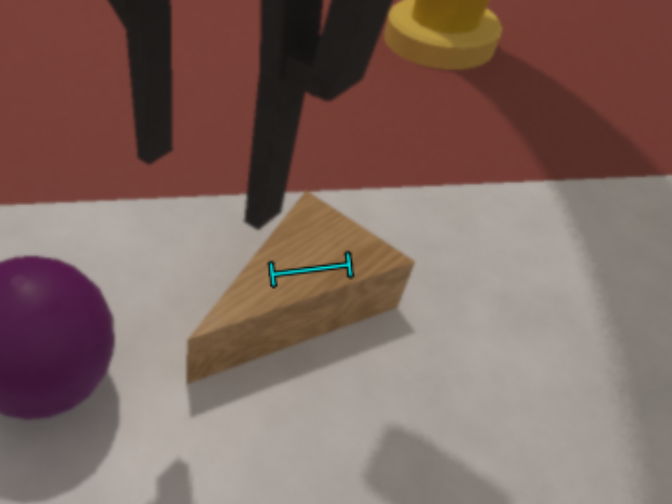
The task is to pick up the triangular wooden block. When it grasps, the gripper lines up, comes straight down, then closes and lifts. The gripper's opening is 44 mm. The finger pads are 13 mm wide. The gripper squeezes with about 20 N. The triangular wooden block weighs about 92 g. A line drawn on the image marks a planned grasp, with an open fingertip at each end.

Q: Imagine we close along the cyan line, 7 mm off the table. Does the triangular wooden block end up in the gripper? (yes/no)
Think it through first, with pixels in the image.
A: Open fingertips: (272, 274) and (349, 264)
Way in: a finger hits the triangular wooden block at (270, 247).
Answer: no
